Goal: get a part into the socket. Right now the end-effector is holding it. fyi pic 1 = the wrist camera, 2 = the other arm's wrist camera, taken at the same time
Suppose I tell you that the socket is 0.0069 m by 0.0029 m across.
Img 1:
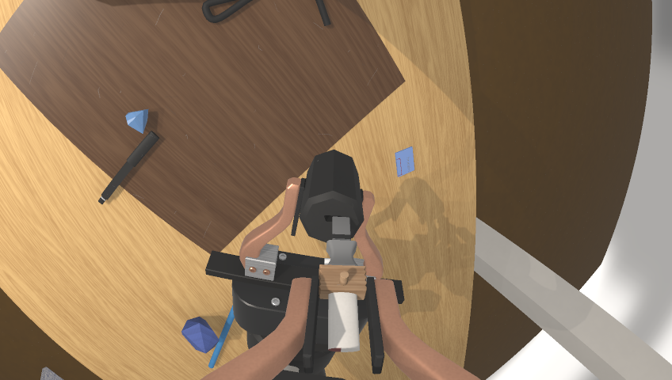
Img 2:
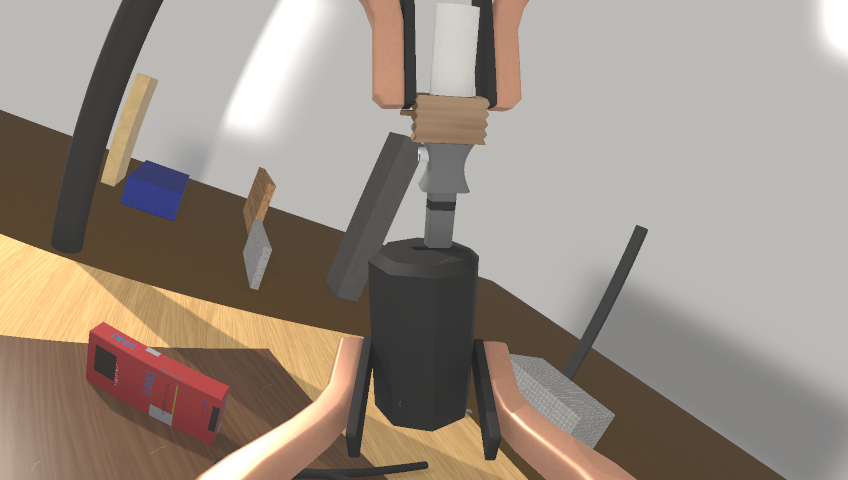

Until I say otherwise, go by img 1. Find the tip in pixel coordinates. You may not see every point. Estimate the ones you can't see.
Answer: (340, 219)

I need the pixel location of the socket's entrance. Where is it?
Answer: (332, 218)

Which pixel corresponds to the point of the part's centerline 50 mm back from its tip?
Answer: (343, 340)

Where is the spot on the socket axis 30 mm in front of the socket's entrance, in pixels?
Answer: (331, 273)

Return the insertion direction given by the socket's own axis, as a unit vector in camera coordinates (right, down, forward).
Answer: [0.00, -0.49, 0.87]

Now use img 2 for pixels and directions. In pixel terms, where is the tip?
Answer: (438, 245)

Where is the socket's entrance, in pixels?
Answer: (425, 248)

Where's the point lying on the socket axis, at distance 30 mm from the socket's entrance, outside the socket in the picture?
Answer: (427, 115)

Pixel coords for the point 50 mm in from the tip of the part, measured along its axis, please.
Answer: (457, 19)

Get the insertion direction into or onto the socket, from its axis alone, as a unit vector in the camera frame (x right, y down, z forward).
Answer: [-0.01, 0.96, 0.27]

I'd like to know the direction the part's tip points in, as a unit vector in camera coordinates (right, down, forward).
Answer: [-0.07, 0.90, 0.43]

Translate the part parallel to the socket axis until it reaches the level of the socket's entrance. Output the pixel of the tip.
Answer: (438, 247)

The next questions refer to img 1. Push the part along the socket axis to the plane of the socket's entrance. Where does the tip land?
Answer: (340, 218)

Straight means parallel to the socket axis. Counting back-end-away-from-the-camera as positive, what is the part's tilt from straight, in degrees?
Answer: 10 degrees

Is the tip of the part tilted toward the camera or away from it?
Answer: toward

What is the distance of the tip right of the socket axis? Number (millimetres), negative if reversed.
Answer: 3

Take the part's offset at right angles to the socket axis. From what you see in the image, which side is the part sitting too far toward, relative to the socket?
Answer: The right

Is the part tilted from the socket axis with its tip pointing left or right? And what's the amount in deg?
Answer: left, 1 deg

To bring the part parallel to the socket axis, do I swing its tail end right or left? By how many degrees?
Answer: left, 1 deg

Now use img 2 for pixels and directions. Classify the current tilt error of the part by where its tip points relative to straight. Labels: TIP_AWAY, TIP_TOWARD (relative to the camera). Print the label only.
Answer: TIP_AWAY

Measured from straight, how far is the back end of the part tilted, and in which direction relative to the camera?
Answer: 9°, toward the camera
